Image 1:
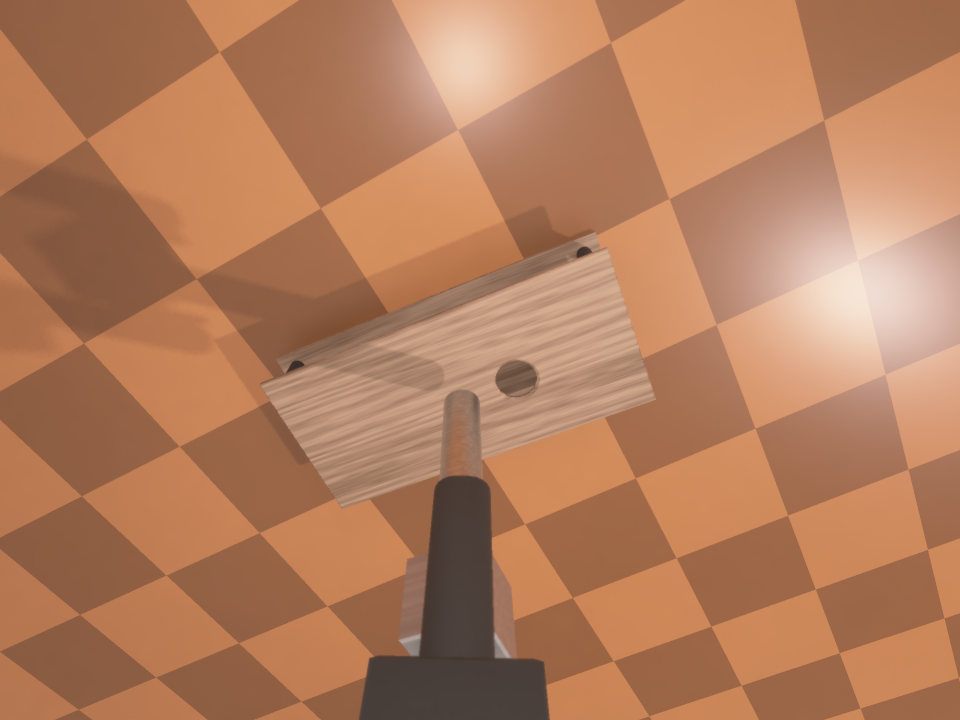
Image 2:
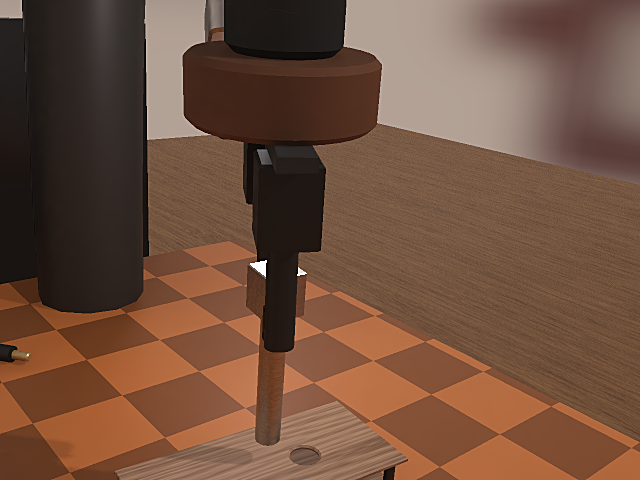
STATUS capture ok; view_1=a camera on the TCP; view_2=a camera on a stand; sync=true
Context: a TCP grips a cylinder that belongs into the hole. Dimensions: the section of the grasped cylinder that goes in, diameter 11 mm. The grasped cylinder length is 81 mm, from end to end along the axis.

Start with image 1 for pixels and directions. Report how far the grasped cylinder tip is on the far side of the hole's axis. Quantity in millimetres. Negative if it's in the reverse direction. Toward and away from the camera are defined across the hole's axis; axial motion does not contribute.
0
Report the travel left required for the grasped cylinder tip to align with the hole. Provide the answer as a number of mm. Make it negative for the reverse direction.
-17
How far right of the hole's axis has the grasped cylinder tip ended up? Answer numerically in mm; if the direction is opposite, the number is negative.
-17
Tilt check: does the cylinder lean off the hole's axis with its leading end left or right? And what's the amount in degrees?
0°
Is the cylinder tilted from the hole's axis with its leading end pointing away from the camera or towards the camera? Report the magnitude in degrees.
towards, 4°
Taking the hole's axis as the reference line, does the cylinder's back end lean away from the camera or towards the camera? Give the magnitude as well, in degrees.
away, 4°
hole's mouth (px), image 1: (516, 380)
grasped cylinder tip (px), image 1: (461, 404)
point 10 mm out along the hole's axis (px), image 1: (518, 396)
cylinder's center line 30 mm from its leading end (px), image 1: (461, 471)
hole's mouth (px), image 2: (304, 454)
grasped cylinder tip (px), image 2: (267, 437)
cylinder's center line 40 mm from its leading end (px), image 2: (272, 358)
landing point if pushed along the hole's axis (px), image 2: (266, 460)
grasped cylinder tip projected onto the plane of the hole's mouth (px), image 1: (462, 385)
